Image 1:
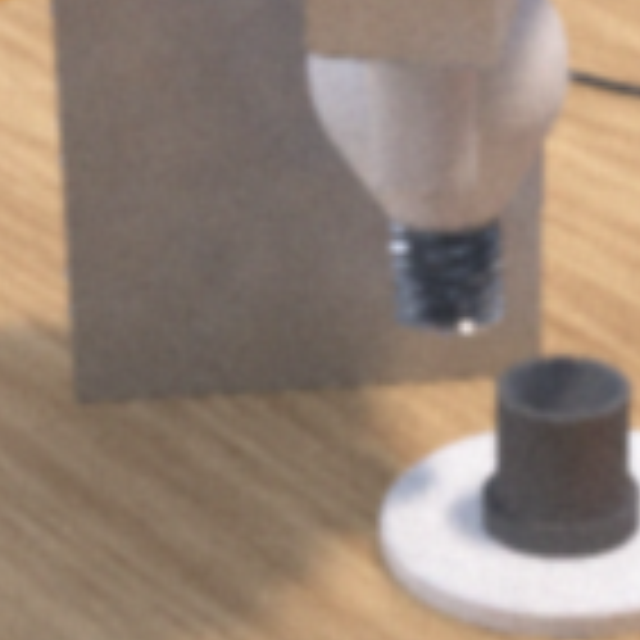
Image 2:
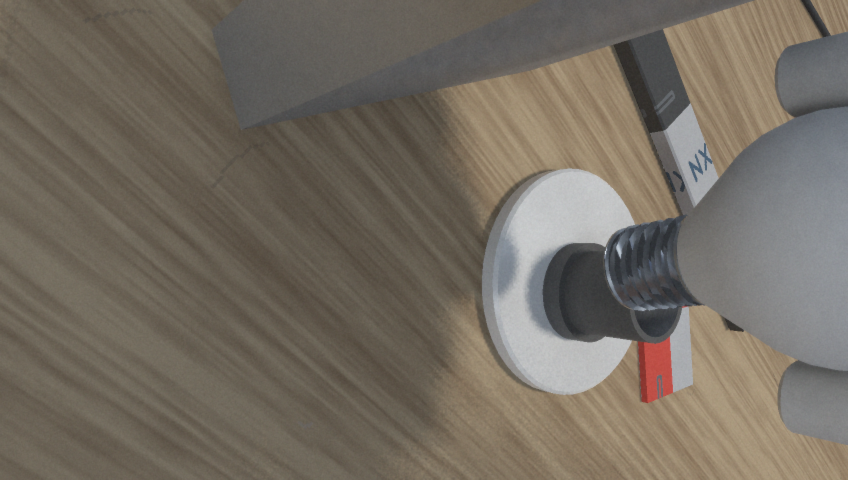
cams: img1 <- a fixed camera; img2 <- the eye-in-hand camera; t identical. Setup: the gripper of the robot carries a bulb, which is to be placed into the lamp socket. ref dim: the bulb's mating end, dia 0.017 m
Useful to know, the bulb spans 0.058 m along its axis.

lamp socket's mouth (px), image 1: (563, 386)
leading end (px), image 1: (450, 318)
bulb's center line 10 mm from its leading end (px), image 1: (447, 255)
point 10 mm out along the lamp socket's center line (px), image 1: (564, 327)
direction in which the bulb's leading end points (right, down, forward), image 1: [0.02, 0.94, 0.35]
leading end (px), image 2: (630, 268)
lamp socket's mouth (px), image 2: (657, 297)
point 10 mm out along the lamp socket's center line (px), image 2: (699, 300)
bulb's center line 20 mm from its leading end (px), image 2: (723, 255)
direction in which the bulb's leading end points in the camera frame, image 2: [-0.53, 0.15, 0.84]
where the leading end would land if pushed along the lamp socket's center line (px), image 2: (604, 267)
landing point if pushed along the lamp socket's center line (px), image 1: (450, 354)

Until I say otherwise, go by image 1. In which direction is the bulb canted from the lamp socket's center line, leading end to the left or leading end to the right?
right

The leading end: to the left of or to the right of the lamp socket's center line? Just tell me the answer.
left

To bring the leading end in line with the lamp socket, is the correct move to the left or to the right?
right

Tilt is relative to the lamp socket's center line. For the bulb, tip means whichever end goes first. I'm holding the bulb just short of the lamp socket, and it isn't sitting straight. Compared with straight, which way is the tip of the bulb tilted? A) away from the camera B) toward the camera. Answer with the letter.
B

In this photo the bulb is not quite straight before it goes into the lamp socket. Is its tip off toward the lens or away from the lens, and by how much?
Toward the lens, 9°

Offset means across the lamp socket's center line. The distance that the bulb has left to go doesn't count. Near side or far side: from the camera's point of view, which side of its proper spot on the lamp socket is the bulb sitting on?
Far side

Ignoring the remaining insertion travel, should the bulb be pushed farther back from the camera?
No.

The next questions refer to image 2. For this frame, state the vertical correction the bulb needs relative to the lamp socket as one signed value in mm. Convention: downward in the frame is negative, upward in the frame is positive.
-6 mm

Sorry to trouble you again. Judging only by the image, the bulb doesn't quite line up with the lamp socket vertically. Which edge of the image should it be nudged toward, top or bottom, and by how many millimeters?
Bottom, 6 mm
